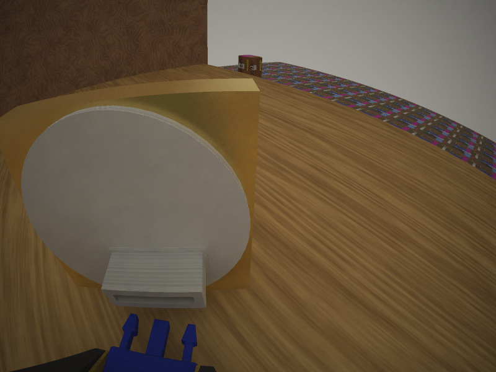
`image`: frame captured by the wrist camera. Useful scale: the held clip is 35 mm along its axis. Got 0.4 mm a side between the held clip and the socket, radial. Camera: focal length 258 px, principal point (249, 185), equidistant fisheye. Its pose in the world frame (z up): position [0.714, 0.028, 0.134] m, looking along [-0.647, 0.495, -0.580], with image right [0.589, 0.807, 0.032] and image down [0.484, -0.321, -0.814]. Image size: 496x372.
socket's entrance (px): (153, 300)
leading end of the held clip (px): (162, 322)
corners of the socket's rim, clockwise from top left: (112, 294), (193, 296), (195, 304), (117, 301)
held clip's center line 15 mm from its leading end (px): (156, 349)
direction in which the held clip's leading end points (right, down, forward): [0.00, -0.48, 0.88]
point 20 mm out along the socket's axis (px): (148, 342)
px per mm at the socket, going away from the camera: 1.1
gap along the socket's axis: 2.5 mm
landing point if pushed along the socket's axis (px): (162, 317)
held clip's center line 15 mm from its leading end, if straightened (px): (160, 350)

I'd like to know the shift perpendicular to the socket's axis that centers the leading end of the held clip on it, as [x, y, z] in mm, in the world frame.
[-0.1, -0.2, 17.9]

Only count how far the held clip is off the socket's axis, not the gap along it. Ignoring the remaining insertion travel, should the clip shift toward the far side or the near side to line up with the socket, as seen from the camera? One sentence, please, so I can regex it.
It should shift toward the near side.

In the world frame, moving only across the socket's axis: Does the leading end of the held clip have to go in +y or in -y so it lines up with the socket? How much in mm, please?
-y, 0.2 mm

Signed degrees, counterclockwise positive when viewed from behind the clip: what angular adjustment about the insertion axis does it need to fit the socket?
+6

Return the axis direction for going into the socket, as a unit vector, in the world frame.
[-0.87, 0.50, 0.00]

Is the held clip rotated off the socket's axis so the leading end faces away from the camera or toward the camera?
away

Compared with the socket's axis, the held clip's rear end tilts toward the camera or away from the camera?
toward

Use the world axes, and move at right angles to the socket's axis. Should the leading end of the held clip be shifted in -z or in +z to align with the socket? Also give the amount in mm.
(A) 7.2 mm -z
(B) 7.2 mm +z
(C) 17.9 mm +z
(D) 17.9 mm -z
C

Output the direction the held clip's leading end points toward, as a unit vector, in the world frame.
[-0.80, 0.59, -0.11]
